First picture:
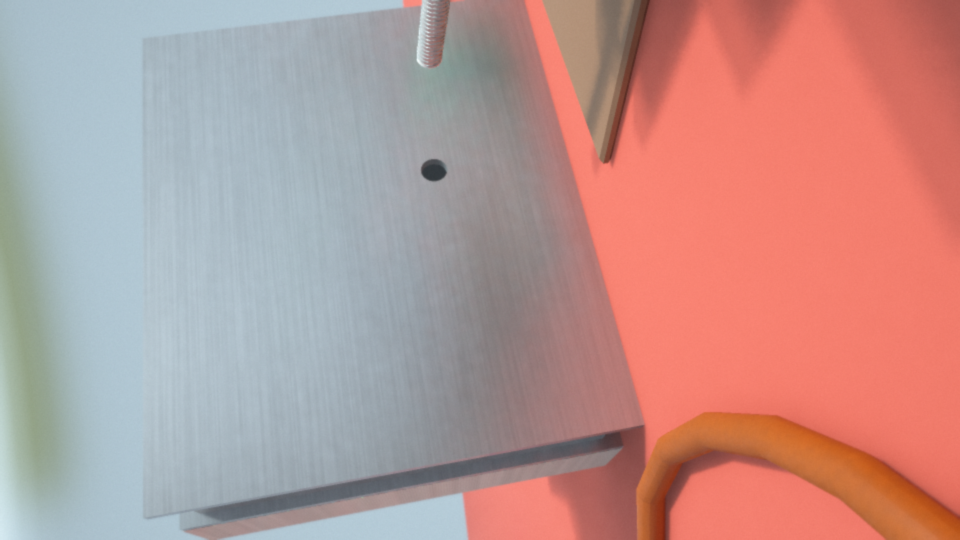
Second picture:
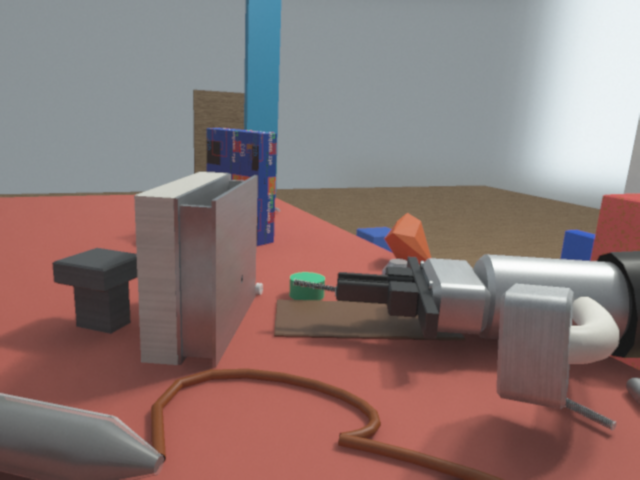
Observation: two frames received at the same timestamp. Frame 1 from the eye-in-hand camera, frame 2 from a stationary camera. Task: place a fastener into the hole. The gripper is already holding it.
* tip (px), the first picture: (429, 58)
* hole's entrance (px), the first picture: (434, 170)
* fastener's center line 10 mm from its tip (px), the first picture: (434, 12)
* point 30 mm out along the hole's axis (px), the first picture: (429, 62)
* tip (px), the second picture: (294, 281)
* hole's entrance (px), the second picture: (242, 279)
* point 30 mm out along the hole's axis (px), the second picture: (295, 282)
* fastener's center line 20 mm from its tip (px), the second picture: (329, 288)
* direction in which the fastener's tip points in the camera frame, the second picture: [-0.98, -0.17, 0.05]
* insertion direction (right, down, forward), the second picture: [-1.00, -0.06, 0.05]
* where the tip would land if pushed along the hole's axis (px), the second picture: (242, 278)
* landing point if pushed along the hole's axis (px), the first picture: (433, 163)

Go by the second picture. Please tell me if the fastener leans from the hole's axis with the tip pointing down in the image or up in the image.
up

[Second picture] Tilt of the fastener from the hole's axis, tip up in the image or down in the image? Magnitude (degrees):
up, 6°

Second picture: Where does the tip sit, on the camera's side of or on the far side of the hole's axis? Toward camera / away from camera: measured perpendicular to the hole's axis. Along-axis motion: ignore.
far side

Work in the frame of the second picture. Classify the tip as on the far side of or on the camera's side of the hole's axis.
far side
